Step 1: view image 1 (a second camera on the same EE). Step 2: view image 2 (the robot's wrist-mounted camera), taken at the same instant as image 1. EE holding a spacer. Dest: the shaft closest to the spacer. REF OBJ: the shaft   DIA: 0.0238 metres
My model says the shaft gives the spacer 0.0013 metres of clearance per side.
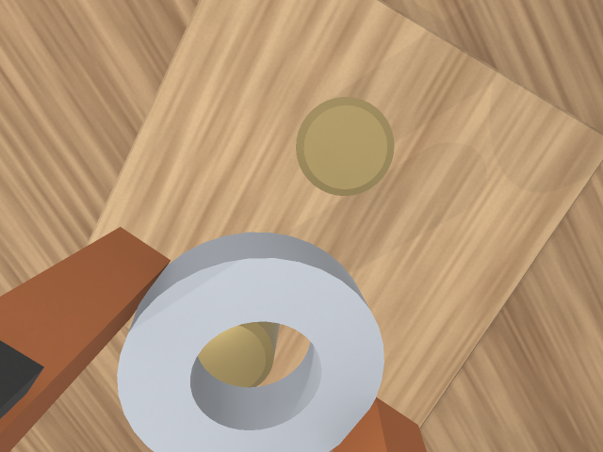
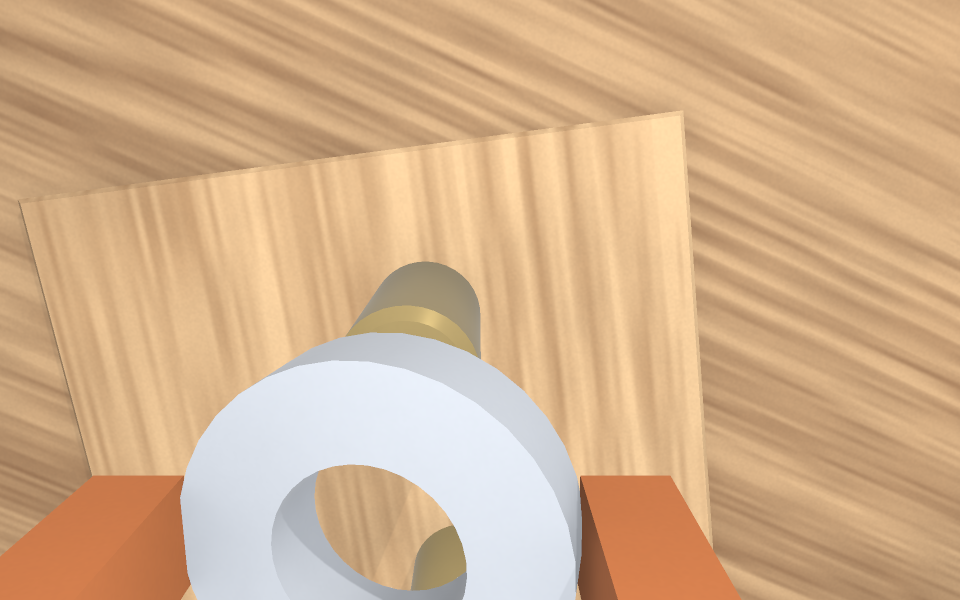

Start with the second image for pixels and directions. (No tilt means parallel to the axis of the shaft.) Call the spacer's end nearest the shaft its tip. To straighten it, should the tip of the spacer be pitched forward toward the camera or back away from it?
The tip should be pitched back away from the camera.
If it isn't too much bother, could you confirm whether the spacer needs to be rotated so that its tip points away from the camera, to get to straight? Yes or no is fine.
Yes
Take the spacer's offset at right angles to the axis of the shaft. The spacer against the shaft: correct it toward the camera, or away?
toward the camera
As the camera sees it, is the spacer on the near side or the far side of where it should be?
the far side
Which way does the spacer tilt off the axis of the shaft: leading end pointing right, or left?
Right
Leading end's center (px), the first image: (254, 339)
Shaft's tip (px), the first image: (228, 358)
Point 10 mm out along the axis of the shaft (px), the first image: (220, 380)
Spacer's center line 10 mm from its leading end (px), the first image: (256, 367)
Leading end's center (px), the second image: (399, 509)
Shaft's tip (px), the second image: (406, 381)
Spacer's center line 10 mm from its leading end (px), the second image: (375, 546)
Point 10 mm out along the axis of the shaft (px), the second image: (399, 403)
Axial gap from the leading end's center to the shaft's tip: 13.0 mm
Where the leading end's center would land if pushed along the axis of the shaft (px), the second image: (407, 469)
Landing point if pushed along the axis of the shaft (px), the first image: (261, 315)
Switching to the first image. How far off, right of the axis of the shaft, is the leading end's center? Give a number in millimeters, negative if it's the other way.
+4.7
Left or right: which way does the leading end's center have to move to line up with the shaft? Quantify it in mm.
4.7 mm left
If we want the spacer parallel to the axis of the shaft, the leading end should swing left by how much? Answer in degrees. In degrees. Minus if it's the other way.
-12
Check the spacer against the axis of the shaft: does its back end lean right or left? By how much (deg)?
12 degrees right
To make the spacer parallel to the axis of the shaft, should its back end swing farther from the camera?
No
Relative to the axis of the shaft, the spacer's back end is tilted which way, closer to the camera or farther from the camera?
Farther
